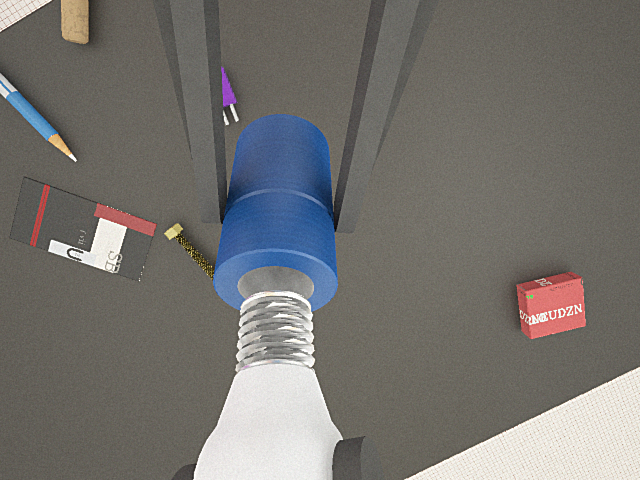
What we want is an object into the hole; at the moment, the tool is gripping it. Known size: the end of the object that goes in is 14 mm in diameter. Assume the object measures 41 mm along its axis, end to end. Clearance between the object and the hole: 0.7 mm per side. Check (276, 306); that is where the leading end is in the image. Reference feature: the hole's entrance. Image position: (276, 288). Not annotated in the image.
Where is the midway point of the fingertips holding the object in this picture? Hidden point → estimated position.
(274, 453)
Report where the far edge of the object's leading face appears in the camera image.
(275, 322)
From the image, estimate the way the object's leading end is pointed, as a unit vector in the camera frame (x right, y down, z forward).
[-0.06, -0.79, 0.62]
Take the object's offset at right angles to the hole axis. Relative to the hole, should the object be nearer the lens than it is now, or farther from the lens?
Farther
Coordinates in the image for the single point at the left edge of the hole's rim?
(237, 286)
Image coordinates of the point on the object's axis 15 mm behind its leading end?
(275, 385)
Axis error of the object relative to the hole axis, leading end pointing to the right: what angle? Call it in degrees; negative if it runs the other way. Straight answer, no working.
-2
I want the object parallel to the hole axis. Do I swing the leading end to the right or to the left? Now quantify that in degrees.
Right, 2 degrees
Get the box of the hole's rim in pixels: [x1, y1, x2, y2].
[237, 266, 313, 307]
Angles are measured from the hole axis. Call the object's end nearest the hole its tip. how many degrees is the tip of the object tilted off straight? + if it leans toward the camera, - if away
+2°
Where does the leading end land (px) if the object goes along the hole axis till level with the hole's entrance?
(277, 286)
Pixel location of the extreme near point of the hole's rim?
(277, 266)
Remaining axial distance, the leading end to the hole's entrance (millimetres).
4.7 mm
